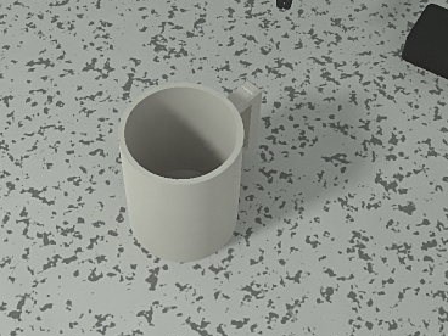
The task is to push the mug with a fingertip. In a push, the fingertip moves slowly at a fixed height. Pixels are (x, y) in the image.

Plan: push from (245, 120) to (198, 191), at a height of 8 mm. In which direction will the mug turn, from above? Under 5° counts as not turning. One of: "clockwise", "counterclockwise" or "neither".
neither
